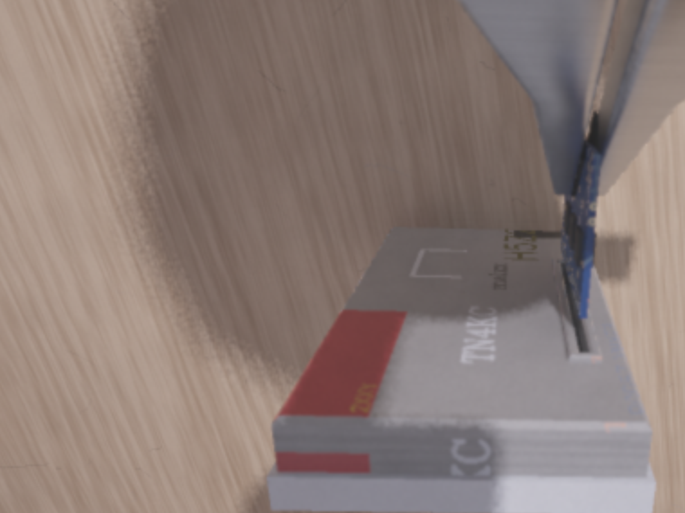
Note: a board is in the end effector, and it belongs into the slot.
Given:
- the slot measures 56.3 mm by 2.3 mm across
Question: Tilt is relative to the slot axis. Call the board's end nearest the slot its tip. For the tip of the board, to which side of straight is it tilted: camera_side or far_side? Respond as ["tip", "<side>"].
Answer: ["tip", "camera_side"]
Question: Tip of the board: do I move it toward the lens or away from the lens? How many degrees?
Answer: Away from the lens, 3°
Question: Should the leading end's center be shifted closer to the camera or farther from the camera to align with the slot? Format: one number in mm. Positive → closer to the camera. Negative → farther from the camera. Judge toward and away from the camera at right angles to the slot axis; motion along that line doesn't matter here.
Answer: 6.3
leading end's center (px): (571, 278)
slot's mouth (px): (572, 298)
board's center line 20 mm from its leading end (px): (577, 199)
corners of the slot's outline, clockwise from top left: (560, 260), (568, 260), (590, 350), (579, 350)
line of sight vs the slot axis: 68°
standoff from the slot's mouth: 2.7 mm
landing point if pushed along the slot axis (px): (571, 288)
